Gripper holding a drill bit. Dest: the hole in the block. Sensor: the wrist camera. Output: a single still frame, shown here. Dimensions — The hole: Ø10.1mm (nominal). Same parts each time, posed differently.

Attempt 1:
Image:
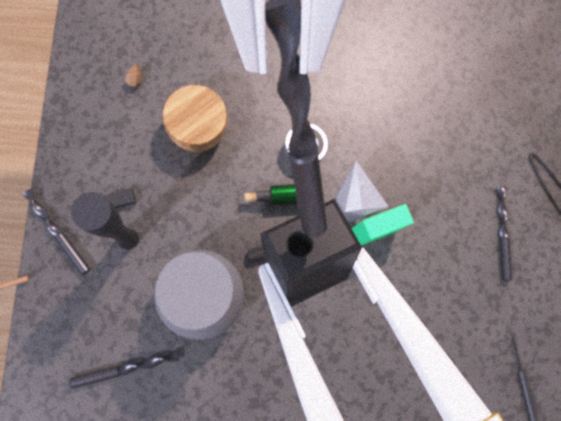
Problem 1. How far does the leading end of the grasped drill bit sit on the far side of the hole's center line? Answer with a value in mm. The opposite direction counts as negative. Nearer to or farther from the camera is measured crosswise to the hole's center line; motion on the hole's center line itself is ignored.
+3
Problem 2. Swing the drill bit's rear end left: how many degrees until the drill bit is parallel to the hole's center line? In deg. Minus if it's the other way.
-10

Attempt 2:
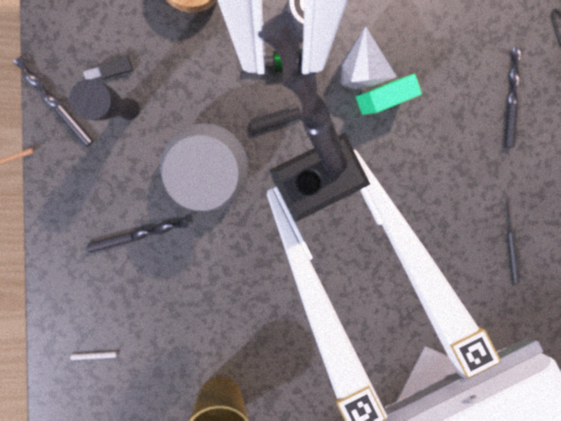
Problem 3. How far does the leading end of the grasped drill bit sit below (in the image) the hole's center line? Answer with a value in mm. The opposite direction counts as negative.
-7
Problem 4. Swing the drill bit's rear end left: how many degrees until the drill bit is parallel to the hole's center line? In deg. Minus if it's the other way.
-14

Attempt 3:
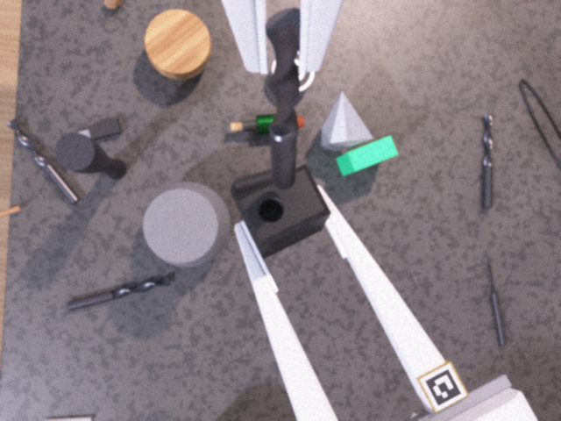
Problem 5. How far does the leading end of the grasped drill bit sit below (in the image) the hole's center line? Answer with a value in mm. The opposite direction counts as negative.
-11
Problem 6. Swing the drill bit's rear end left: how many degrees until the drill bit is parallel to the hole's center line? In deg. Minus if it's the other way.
0

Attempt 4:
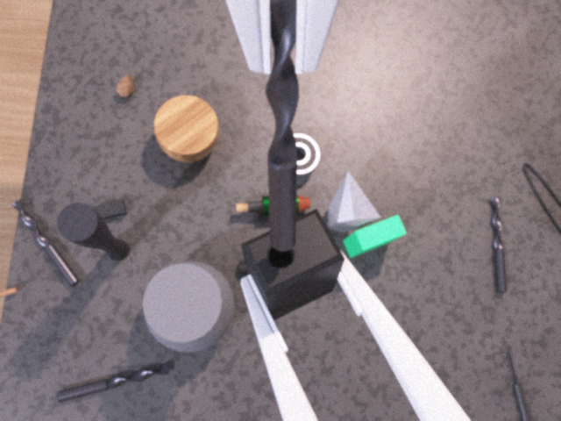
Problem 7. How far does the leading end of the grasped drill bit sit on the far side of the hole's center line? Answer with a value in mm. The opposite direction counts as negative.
+1
